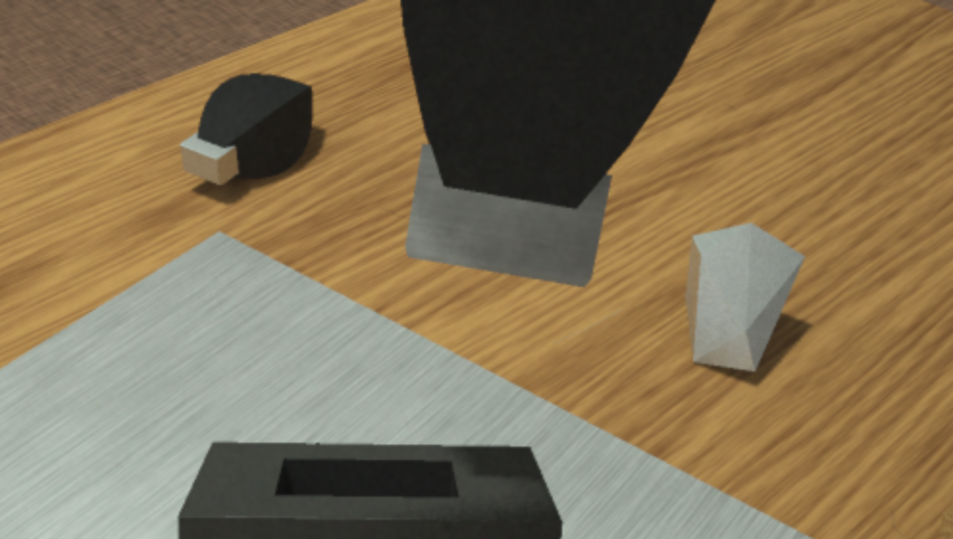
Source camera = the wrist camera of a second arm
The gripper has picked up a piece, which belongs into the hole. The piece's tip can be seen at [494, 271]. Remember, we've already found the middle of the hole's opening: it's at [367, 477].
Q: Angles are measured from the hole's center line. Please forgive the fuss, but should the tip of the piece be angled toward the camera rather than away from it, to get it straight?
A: No
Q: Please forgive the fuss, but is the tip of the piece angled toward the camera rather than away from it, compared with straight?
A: Yes
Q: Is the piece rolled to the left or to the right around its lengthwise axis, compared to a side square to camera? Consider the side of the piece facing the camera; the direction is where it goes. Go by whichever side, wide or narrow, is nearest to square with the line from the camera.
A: Right
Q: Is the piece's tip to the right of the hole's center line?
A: Yes
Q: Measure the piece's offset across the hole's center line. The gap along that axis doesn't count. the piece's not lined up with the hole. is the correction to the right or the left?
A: to the left
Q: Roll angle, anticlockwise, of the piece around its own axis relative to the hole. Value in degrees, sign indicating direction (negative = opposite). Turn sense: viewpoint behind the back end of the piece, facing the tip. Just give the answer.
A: -4.5
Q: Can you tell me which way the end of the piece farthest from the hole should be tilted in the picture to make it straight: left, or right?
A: Left
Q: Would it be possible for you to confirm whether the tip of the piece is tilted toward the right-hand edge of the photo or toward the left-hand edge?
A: It is tilted toward the left-hand edge.
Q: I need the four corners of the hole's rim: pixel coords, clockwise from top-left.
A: [283, 458], [451, 460], [459, 497], [274, 495]
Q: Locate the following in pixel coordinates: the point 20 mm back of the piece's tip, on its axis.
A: [539, 24]
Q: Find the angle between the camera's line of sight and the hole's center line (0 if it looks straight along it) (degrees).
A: 70.8°
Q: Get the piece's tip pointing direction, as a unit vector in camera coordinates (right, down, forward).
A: [-0.17, 0.97, 0.19]
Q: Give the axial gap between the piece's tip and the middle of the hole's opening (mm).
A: 19.0 mm
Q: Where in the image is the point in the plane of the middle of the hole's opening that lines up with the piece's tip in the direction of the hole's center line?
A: [483, 483]
